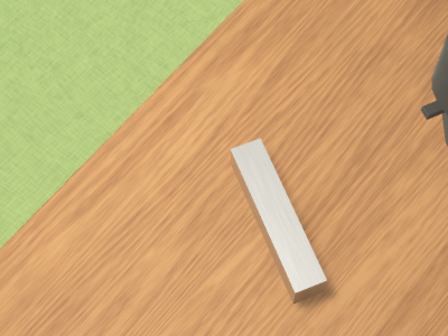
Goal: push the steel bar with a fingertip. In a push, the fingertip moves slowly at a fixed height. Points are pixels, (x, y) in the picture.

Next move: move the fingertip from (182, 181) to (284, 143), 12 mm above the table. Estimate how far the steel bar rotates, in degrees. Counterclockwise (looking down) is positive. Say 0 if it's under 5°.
-35
